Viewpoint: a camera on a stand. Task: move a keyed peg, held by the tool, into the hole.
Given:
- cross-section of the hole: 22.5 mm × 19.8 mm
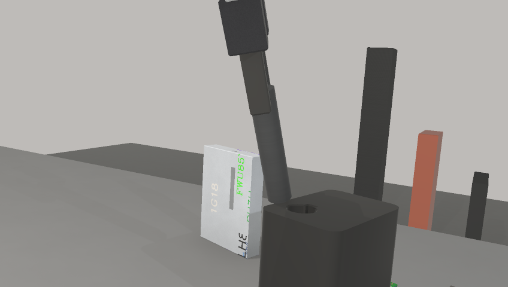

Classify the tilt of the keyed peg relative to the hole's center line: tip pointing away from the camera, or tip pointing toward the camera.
away
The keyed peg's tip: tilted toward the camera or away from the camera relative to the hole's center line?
away
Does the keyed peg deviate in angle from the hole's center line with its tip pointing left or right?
right
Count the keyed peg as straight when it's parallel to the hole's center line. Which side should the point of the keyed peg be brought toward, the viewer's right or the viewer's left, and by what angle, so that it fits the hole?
The viewer's left, 11°
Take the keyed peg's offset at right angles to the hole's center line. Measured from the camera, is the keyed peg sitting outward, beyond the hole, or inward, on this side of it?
Outward
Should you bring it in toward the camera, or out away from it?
In toward the camera
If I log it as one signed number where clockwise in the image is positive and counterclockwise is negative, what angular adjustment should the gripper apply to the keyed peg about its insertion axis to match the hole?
40°
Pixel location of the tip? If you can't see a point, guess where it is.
(279, 197)
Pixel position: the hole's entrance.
(301, 208)
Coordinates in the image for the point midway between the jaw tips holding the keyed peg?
(261, 103)
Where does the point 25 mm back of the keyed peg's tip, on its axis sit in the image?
(274, 165)
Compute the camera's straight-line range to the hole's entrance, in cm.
29.8 cm
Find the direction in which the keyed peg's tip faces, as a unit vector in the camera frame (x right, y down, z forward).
[0.17, 0.90, 0.39]
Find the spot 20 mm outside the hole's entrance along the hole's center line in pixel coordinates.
(303, 179)
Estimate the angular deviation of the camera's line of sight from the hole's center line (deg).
74
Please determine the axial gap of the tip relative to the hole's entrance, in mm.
3.1
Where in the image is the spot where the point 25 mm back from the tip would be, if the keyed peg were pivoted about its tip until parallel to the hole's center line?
(281, 162)
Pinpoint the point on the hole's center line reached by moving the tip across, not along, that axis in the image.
(301, 204)
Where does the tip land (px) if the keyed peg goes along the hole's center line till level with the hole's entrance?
(279, 201)
